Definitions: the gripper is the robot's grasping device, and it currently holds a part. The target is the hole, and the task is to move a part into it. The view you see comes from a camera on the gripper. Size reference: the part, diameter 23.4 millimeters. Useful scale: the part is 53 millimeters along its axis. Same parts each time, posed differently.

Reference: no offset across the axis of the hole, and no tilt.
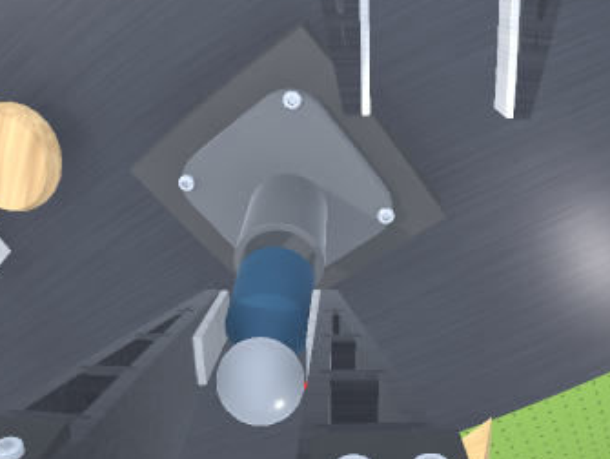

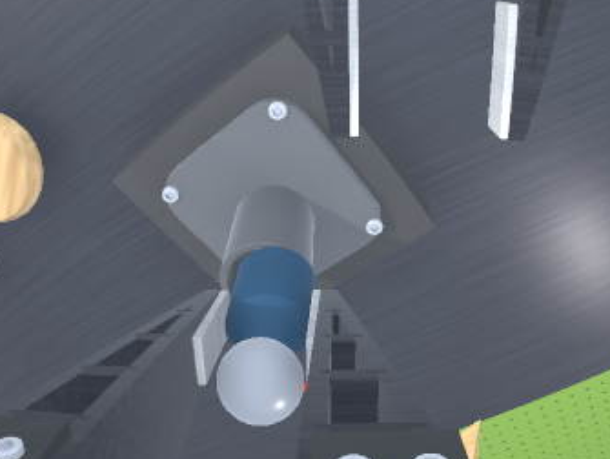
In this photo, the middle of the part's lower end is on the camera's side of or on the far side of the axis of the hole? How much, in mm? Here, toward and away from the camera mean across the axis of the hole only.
3.1 mm to the camera's side
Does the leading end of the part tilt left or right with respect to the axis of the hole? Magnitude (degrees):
1 deg right
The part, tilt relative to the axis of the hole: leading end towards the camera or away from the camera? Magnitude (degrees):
2 deg away
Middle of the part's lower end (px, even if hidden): (276, 279)
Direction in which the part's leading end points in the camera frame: [0.00, -0.61, 0.79]
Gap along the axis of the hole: 2.1 mm

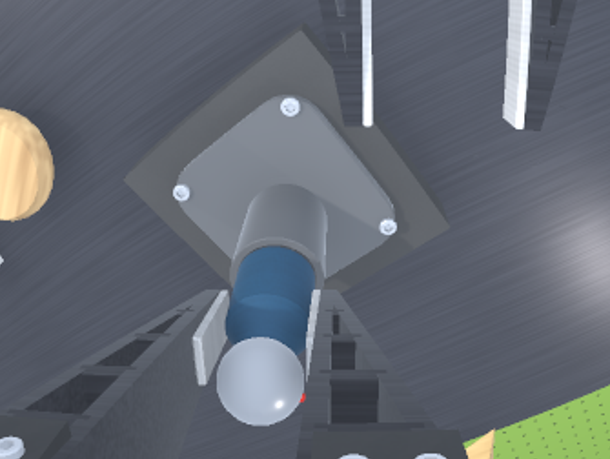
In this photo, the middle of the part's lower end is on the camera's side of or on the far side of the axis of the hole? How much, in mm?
0.0 mm
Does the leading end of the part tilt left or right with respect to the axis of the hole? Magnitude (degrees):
0 deg
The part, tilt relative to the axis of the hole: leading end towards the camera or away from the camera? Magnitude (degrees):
0 deg
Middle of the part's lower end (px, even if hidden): (276, 279)
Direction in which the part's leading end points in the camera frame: [0.00, -0.61, 0.79]
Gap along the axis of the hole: 0.2 mm

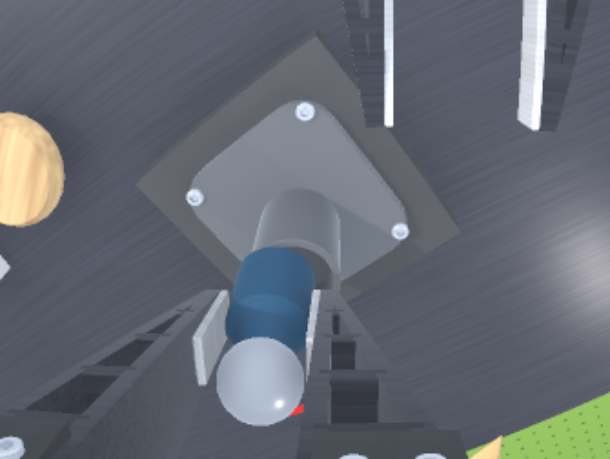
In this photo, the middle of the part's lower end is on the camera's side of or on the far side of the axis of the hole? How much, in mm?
0.2 mm to the camera's side
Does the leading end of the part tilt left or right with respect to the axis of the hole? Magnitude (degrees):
0 deg
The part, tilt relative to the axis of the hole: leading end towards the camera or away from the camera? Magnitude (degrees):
2 deg towards
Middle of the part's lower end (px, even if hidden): (276, 279)
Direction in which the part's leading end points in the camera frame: [0.00, -0.61, 0.79]
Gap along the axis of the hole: 0.5 mm

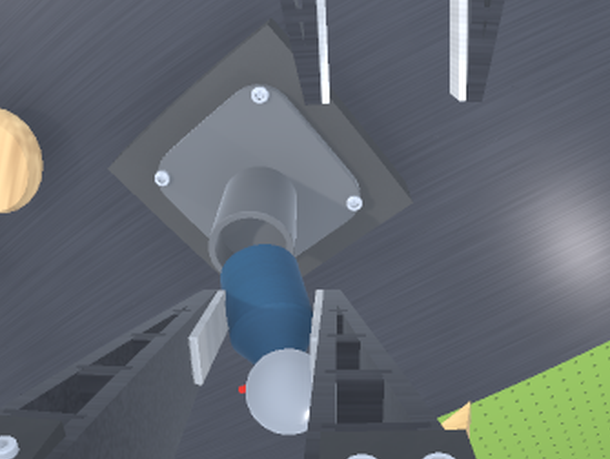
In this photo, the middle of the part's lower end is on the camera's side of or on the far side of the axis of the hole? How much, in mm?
3.6 mm to the camera's side
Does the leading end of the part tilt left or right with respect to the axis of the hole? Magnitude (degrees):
15 deg left
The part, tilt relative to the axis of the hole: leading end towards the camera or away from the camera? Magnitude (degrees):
8 deg towards
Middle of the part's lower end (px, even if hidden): (259, 273)
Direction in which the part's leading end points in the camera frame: [-0.26, -0.72, 0.64]
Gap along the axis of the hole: 17.8 mm

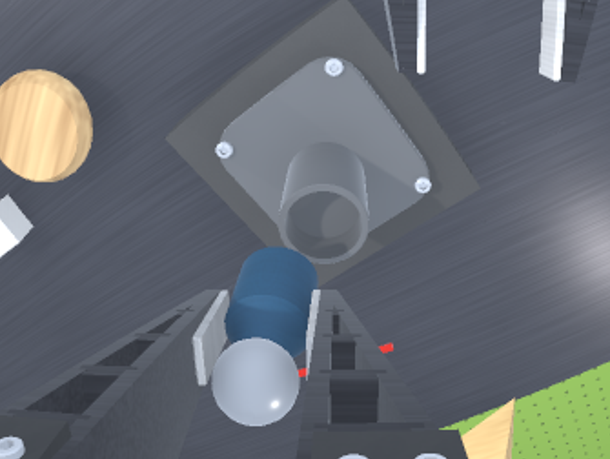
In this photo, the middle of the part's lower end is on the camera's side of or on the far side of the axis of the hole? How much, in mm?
11.2 mm to the far side
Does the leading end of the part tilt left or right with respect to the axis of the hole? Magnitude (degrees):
3 deg right
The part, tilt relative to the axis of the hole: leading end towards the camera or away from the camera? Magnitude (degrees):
1 deg towards
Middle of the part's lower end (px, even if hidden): (279, 279)
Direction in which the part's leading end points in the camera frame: [0.05, -0.62, 0.79]
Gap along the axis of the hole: 14.9 mm
